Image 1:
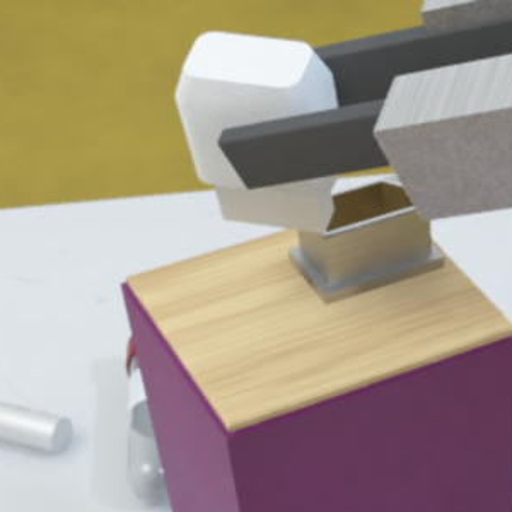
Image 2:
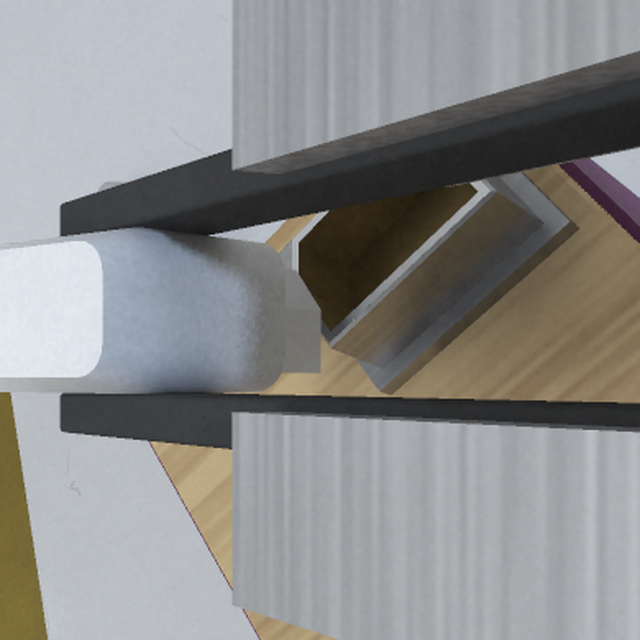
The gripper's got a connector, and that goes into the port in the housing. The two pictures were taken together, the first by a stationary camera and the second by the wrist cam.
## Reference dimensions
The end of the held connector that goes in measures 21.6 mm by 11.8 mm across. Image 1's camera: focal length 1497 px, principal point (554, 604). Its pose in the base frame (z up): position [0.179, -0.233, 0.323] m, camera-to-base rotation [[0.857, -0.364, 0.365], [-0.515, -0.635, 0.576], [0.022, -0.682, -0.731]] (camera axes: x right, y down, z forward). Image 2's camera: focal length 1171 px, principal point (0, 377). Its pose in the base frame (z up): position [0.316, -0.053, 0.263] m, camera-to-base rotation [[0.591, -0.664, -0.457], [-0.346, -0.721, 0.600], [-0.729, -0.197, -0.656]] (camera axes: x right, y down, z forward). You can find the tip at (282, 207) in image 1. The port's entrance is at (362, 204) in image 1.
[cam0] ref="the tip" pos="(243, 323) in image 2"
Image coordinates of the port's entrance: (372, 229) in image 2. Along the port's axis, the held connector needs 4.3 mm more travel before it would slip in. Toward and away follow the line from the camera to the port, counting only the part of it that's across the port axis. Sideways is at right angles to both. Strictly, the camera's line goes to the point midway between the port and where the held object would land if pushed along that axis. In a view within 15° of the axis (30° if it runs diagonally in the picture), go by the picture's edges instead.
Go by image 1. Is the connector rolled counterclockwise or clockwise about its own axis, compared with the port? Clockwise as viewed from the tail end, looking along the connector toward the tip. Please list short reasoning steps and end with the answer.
Across its tip, its midline runs from (232, 200) to (332, 214)
Matched to the port, that would run from (234, 227) to (329, 187)
So it's rolled about 43° clockwise
Final answer: Clockwise

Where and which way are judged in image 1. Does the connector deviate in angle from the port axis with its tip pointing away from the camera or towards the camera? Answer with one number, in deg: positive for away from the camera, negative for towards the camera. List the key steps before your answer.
Tip at (282, 207)
30 mm back along its center line: (254, 88)
If it were straight, that would be at (265, 70)
The difference has a component of 14.1 px towards the camera
At about 2.58 px/mm, that's 14.1 / 2.58 = 5.5 mm
Its tail end leans asin(5.5 / 30) = 11° that way, so its tip points away from the camera
Final answer: 11

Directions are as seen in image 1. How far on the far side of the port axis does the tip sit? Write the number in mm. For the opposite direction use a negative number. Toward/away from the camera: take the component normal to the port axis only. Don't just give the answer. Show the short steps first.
Image 1: tip at (282, 207), port at (362, 204)
Image 2: tip at (243, 323), port at (372, 229)
Let g be the gap along the axis, d the offset away from image 1's camera, and s the offset to the right in image 1
s ≈ -16.5 mm
In image 1 it looks 0.1 mm out along the axis: 0.85 g + 0.53 d + 0.02 s = 0.1
In image 2 it looks 16.7 mm across the axis (down is positive): -0.64 d - 0.77 s = 16.7
Solving: g = 4.4 mm, d = -6.2 mm
Final answer: -6.2

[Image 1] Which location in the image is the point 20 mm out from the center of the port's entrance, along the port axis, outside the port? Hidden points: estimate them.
(355, 117)

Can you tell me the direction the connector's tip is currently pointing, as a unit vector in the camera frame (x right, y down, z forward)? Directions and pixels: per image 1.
[0.02, 0.53, 0.85]

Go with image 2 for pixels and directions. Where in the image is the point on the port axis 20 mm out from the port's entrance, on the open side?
(272, 175)

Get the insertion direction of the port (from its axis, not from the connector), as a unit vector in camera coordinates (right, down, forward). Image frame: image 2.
[0.73, 0.20, 0.66]

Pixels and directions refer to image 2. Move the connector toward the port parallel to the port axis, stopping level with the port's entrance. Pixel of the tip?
(264, 331)

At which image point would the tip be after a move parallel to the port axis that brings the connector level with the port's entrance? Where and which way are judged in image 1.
(284, 225)
